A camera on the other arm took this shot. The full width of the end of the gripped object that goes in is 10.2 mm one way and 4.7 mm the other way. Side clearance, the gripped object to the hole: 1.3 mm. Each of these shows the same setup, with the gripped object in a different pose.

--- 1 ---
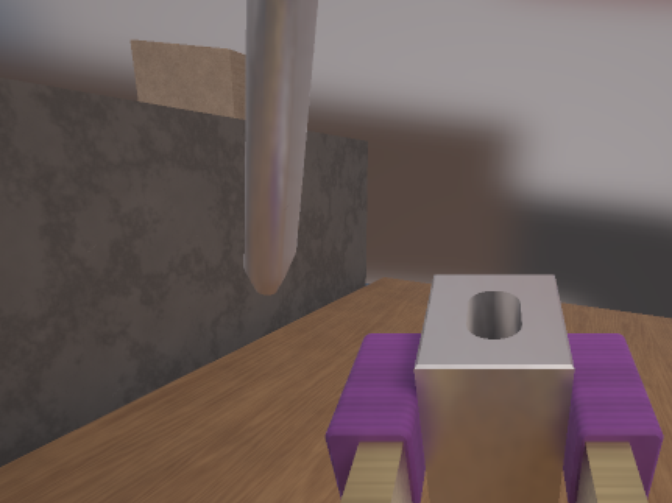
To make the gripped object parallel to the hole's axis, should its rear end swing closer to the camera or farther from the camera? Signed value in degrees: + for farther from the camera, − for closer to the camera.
+12
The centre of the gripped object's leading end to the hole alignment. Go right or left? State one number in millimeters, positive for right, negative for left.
+29.2
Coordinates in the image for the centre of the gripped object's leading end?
[270, 281]
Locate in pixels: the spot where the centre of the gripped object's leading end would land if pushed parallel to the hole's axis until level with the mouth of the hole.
[273, 291]

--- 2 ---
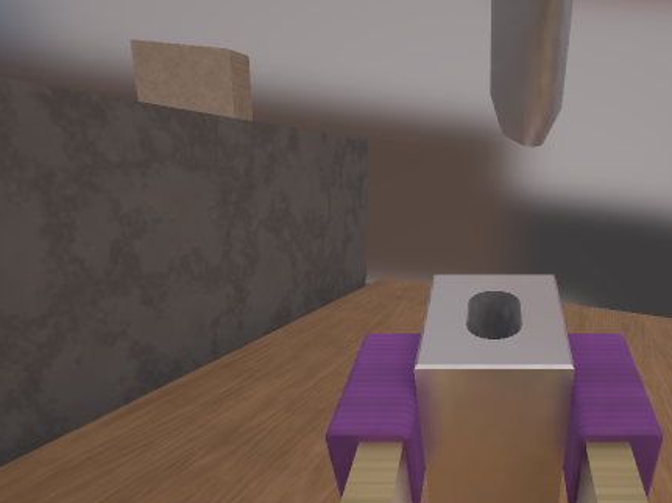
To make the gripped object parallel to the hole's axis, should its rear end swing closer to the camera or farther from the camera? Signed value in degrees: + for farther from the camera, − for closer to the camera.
+6
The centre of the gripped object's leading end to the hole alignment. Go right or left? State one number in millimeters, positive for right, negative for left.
-3.1
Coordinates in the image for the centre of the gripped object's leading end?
[522, 137]
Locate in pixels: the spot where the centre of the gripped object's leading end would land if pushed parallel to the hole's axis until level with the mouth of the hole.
[517, 297]
